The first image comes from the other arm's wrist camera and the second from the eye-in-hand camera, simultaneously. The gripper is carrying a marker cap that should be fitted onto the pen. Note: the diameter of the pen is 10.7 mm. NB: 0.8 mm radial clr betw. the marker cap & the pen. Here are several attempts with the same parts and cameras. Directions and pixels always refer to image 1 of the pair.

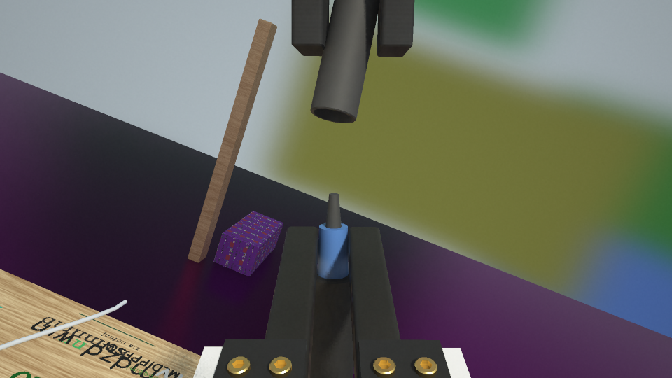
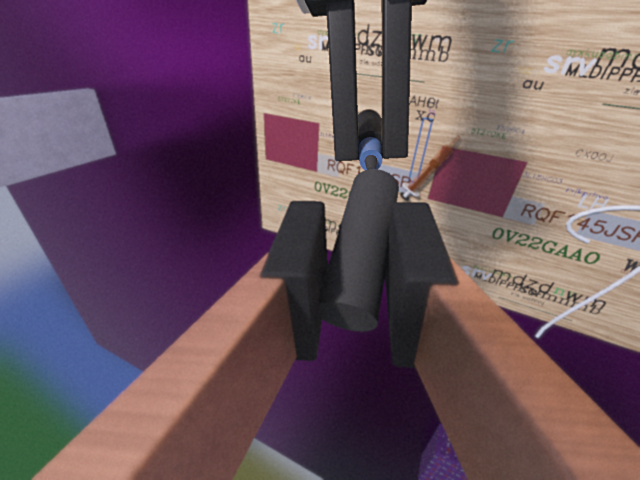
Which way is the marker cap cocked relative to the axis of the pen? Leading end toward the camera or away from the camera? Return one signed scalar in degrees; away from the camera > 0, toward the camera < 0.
-18
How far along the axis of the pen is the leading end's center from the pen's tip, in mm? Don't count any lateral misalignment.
25 mm

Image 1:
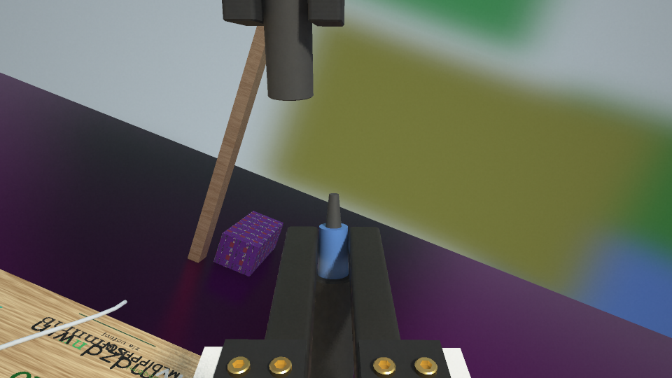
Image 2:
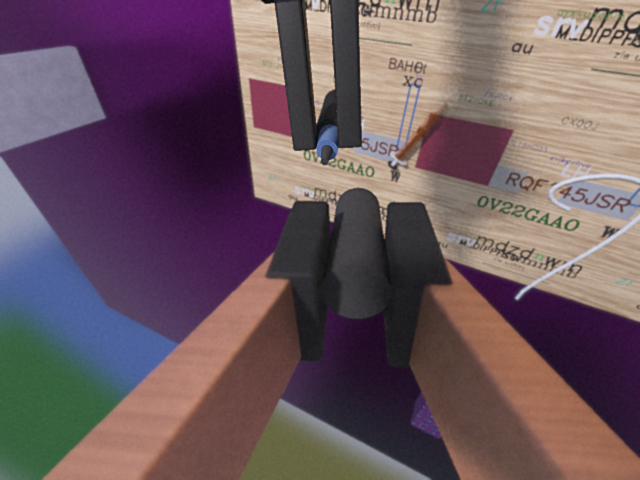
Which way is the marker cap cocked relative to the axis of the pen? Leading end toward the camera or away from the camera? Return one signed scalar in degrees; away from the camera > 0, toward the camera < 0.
12
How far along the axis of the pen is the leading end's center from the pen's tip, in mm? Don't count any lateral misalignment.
31 mm

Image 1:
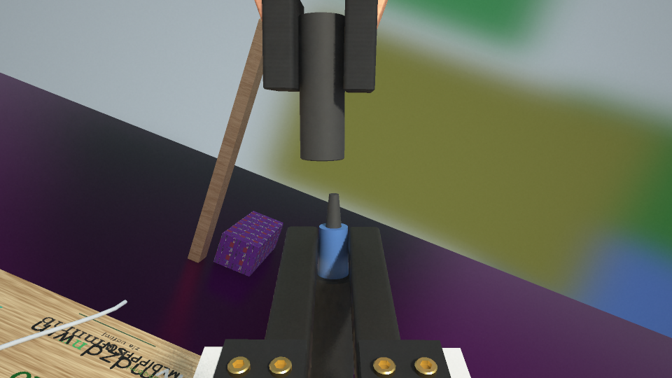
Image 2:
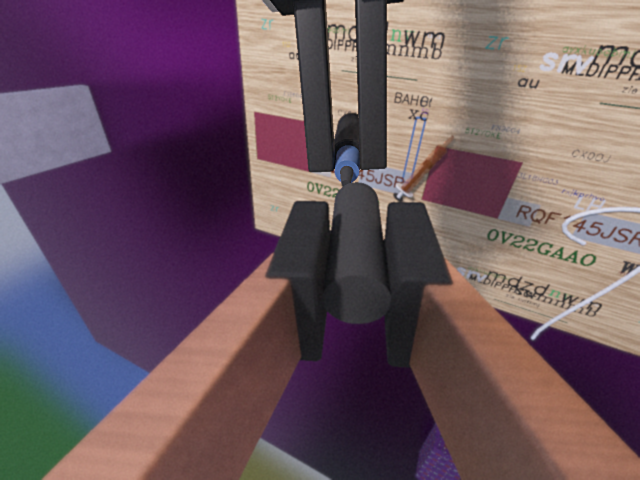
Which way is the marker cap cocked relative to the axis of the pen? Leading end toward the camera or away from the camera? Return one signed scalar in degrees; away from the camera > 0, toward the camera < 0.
0
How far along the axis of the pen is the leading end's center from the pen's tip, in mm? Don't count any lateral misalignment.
12 mm

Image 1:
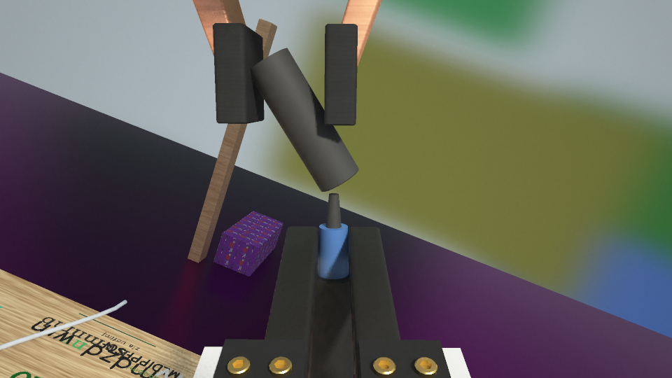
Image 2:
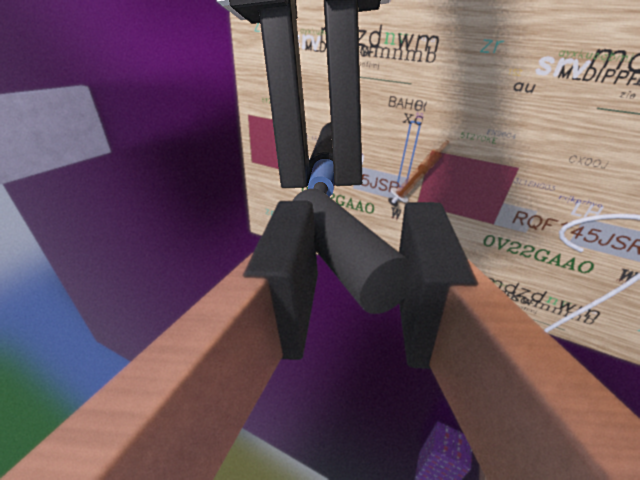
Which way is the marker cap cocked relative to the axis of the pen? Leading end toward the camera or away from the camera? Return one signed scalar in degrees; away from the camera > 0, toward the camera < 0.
2
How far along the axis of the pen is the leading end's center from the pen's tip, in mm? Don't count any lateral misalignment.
5 mm
